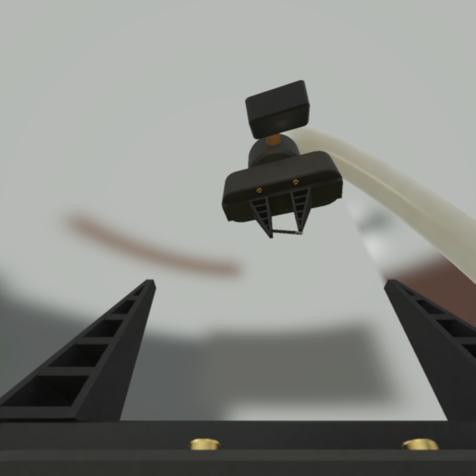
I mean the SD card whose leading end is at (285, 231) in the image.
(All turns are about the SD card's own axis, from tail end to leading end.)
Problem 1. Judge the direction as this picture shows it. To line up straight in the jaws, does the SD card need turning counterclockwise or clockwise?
counterclockwise
